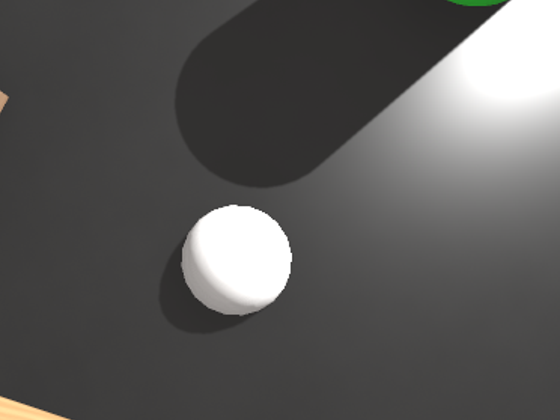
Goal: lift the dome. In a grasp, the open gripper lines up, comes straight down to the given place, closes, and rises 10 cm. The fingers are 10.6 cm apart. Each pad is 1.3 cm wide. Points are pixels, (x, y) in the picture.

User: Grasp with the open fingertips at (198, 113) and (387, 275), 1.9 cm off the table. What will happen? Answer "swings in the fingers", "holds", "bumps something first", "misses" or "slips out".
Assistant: misses
